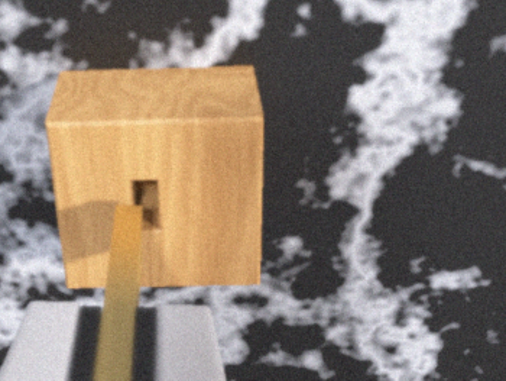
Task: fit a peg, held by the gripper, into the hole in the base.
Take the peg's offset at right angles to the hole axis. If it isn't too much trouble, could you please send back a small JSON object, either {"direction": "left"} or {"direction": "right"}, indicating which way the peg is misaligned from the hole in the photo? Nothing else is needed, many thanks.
{"direction": "left"}

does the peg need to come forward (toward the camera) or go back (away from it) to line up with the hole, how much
forward, 1.8 mm

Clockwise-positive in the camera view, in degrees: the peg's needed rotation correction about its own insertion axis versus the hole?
-3.2°

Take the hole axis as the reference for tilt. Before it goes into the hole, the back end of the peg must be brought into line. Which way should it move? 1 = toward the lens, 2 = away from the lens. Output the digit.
2
